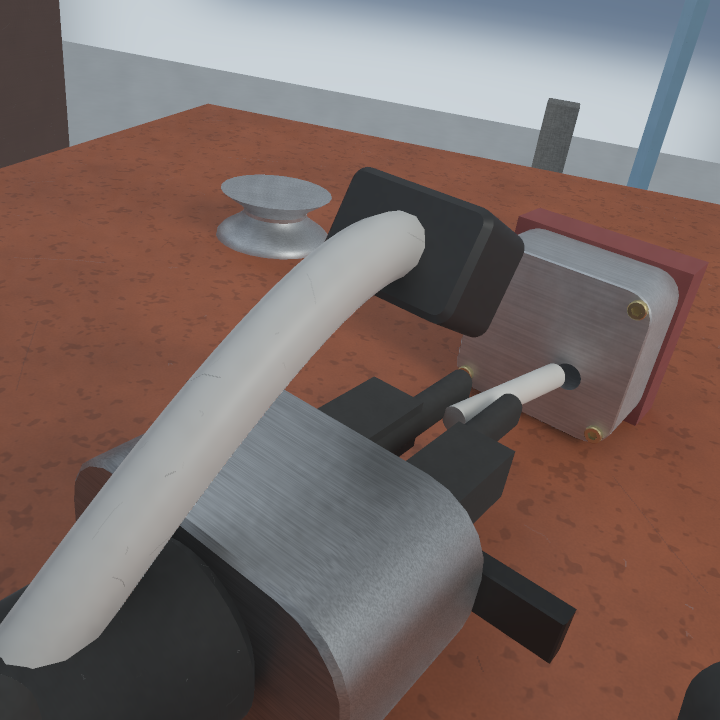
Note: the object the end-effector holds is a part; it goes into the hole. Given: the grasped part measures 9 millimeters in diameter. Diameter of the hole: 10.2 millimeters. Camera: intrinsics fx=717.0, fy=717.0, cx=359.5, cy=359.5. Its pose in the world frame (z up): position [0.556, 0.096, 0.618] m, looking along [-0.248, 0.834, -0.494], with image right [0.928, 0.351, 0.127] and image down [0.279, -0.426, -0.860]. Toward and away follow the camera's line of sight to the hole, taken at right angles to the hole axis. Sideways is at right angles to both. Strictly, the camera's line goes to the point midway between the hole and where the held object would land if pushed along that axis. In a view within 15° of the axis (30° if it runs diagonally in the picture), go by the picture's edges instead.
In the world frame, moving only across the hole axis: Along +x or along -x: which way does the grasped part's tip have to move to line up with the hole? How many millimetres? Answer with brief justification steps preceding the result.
Move toward the bottom of the picture ≈ 3.3 mm, along [0.84, -0.26, -0.48]
Move to the far side ≈ -1.6 mm, along [-0.46, 0.14, -0.88]
x: 3.3 × 0.84 + -1.6 × -0.46 = 3.5 mm
Answer: 3.5 mm +x

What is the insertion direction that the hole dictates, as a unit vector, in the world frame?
[0.30, 0.95, 0.00]

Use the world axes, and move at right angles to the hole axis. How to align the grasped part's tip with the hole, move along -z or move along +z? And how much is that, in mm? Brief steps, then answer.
Move toward the bottom of the picture ≈ 3.3 mm, along [0.84, -0.26, -0.48]
Move to the far side ≈ -1.6 mm, along [-0.46, 0.14, -0.88]
z: 3.3 × -0.48 + -1.6 × -0.88 = -0.2 mm
Answer: 0.2 mm -z

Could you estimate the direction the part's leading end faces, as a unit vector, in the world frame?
[0.43, 0.90, -0.05]

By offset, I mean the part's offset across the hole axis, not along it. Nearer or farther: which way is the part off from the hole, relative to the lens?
Farther

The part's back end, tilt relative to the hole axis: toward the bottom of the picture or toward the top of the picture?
up

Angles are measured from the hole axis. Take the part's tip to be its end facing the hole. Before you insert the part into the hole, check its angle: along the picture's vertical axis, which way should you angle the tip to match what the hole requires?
Up

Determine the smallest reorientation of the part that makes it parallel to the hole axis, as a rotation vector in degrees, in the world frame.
[3, -1, 8]

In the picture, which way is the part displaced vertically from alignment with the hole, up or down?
Up

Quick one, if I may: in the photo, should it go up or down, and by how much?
Down, 3.3 mm

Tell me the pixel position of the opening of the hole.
(567, 376)

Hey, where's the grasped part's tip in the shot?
(553, 375)

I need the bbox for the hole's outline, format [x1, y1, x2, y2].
[553, 363, 580, 390]

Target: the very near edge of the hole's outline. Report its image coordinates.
(576, 368)

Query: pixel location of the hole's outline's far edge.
(557, 384)

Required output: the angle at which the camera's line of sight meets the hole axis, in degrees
31

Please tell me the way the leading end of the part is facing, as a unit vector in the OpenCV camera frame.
[0.71, -0.22, 0.67]

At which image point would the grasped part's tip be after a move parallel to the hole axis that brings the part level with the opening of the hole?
(557, 372)

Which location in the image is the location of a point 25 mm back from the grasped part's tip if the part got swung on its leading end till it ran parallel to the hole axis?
(522, 401)
